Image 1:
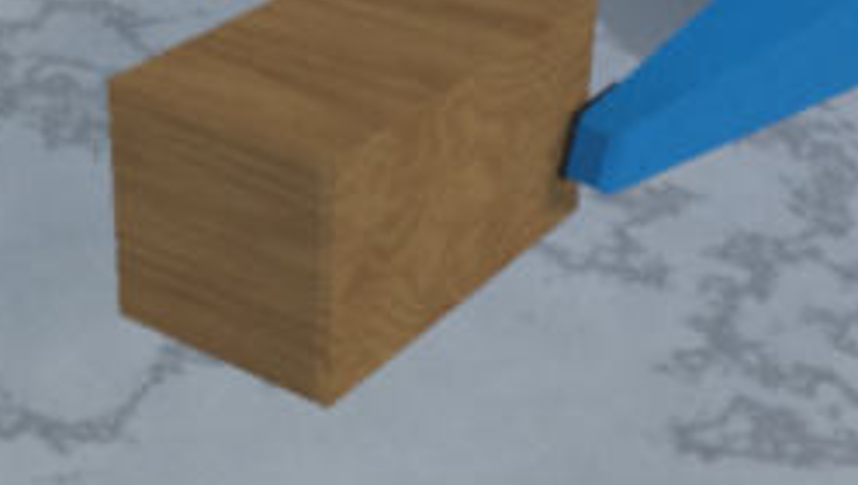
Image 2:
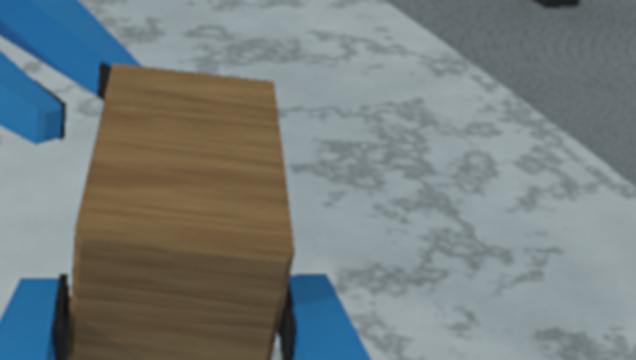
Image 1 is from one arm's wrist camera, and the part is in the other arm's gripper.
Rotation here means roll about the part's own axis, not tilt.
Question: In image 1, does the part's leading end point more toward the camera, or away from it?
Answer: toward
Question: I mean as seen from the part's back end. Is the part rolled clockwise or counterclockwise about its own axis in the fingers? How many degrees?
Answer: clockwise, 7°
